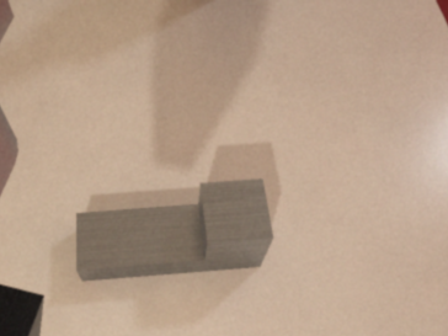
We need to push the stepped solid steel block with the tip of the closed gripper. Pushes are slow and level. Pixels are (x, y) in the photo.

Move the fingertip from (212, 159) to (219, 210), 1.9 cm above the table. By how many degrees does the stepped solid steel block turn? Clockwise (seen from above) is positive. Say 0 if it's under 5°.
21
